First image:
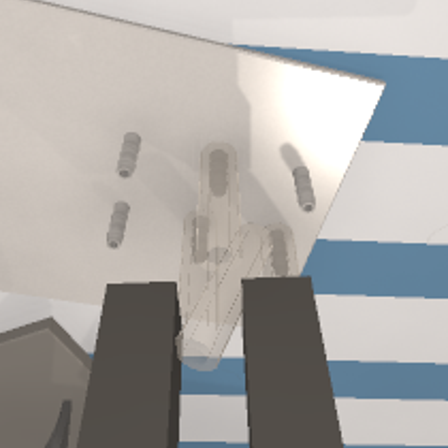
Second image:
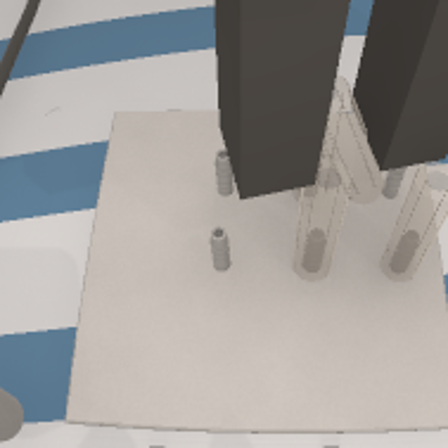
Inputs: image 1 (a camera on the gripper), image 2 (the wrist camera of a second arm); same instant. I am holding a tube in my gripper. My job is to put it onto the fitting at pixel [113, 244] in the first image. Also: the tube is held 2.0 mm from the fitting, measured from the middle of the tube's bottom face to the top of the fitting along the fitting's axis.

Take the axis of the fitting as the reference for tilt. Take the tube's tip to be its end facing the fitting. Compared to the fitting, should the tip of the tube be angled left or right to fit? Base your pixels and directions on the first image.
Left.
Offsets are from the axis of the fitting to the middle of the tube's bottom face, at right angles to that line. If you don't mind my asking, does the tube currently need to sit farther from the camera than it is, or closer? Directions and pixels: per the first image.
farther
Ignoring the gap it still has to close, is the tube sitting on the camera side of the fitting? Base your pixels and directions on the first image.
Yes
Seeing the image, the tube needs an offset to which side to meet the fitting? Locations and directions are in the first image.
The left
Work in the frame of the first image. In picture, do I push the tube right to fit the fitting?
No
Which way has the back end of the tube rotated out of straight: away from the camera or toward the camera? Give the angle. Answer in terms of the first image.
Away from the camera, 2.9°
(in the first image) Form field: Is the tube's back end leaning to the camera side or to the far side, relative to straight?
The back end leans 2.9° to the far side.
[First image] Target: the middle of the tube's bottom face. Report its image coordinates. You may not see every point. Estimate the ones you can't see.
[255, 238]
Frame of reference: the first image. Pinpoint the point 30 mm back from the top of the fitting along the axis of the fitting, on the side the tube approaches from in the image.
[90, 349]
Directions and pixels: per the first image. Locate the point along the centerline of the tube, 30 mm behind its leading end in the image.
[204, 336]
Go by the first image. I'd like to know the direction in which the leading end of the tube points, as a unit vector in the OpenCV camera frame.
[0.35, -0.59, 0.73]
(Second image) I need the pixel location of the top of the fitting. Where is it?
[218, 233]
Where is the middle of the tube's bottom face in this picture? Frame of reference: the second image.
[364, 186]
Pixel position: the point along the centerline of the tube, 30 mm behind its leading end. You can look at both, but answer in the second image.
[330, 108]
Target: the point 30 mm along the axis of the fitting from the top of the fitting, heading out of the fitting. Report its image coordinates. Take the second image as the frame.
[209, 143]
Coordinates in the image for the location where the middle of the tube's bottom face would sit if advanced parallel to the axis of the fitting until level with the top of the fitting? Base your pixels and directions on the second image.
[363, 191]
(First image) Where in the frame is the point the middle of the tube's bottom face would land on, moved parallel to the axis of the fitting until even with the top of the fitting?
[254, 232]
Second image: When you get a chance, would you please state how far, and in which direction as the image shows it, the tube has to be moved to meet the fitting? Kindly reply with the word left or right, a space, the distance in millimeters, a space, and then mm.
left 29.7 mm
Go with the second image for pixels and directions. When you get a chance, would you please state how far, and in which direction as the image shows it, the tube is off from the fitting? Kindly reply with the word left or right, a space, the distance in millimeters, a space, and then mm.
right 29.7 mm
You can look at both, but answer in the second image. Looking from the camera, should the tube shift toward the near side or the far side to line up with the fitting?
Near side
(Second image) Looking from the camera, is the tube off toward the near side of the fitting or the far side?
Far side
